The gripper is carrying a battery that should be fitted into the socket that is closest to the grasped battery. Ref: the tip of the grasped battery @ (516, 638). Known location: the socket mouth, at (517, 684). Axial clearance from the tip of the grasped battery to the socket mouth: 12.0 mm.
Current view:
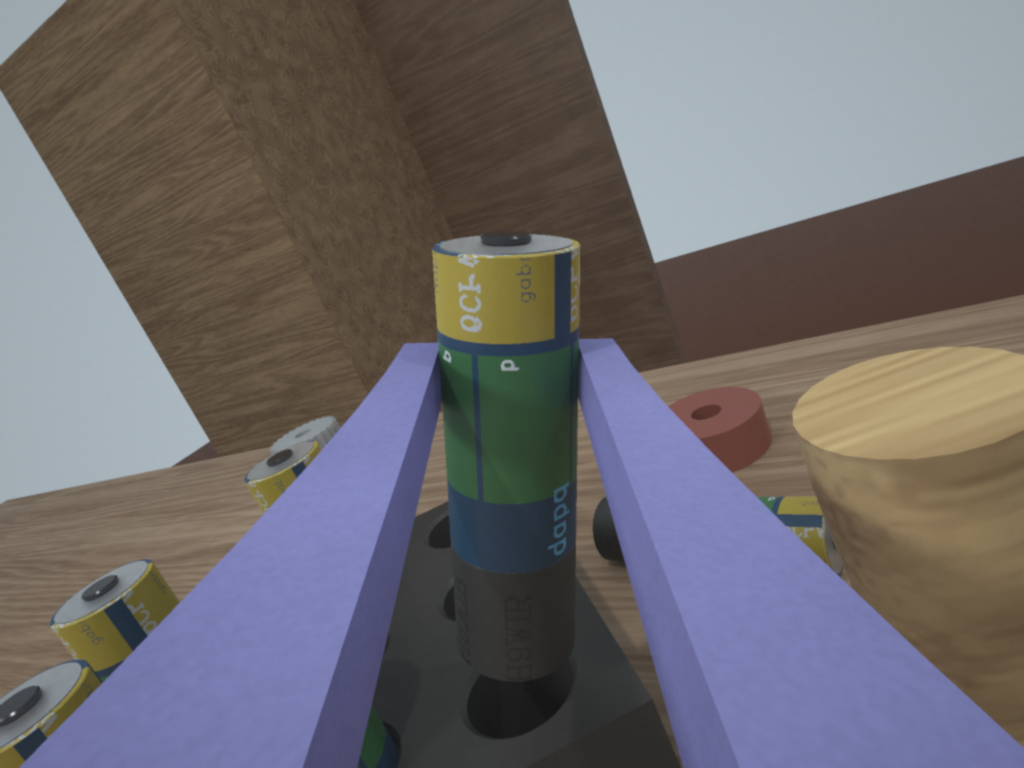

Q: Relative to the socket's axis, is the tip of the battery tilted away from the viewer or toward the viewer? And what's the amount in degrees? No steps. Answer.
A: 8° away
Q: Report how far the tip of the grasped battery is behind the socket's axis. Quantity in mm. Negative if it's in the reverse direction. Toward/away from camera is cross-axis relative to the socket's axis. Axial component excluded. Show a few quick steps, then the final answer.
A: Tip at (516, 638), socket at (517, 684)
Gap along the axis ≈ 12.0 mm
Pushed straight in, it lands at (540, 687)
Its miss has a component of 14.6 px toward the viewer
Scale that way ≈ 3.75 px/mm
Offset = 14.6 / 3.75 = 3.9 mm
=> -3.9
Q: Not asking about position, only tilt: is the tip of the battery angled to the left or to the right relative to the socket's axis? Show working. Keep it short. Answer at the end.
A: Tip at (516, 638)
50 mm back along its center line: (509, 375)
If it were straight, that would be at (398, 394)
The difference has a component of 105.0 px to the right
At about 6.45 px/mm, that's 105.0 / 6.45 = 16.3 mm
Its back end leans asin(16.3 / 50) = 19° that way, so its tip points to the left
=> Left
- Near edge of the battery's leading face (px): (534, 681)
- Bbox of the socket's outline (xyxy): [464, 640, 571, 734]
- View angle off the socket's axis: 50°
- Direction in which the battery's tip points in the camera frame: [0.02, 0.94, 0.35]
